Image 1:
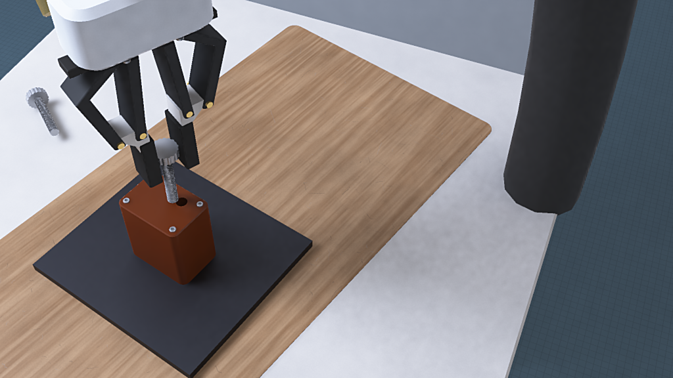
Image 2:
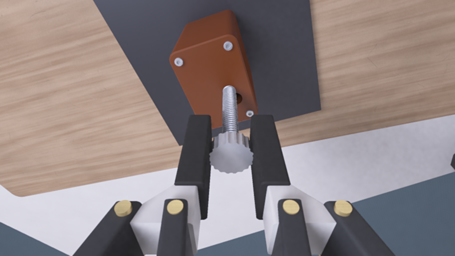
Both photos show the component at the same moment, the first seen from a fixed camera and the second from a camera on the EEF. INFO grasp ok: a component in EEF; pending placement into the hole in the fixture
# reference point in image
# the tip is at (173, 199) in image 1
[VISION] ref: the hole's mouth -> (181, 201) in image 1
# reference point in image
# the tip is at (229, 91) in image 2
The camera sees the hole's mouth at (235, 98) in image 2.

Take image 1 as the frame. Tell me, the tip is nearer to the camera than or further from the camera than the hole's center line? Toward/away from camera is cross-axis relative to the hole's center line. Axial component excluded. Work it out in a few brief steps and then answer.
Image 1: tip at (173, 199), hole at (181, 201)
Image 2: tip at (229, 91), hole at (235, 98)
Let g be the gap along the axis, d the offset away from image 1's camera, and s the offset to the right in image 1
s ≈ -5.6 mm
In image 1 it looks 3.0 mm out along the axis: 0.65 g + 0.76 d + 0.01 s = 3.0
In image 2 it looks -4.8 mm out along the axis: 0.51 g - 0.78 d + 0.36 s = -4.8
Solving: g = 0.3 mm, d = 3.8 mm
So: further
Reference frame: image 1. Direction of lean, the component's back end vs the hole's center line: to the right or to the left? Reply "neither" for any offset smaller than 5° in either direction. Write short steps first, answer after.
Tip at (173, 199)
50 mm back along its center line: (164, 153)
If it were straight, that would be at (162, 151)
The difference has a component of 1.8 px to the right
At about 1.51 px/mm, that's 1.8 / 1.51 = 1.2 mm
Its back end leans asin(1.2 / 50) = 1° that way, so its tip points to the left
So: neither
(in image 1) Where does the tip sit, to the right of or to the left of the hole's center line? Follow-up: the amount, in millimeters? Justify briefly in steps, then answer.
Tip at (173, 199), hole at (181, 201)
Gap along the axis ≈ 0.3 mm
Pushed straight in, it lands at (173, 199)
Its miss has a component of 7.9 px to the left
Scale that way ≈ 1.41 px/mm
Offset = 7.9 / 1.41 = 5.6 mm
So: left, 5.6 mm
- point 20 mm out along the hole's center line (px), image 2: (236, 117)
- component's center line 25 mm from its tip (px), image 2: (230, 116)
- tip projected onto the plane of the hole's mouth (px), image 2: (229, 90)
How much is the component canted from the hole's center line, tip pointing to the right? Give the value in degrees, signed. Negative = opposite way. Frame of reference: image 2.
0
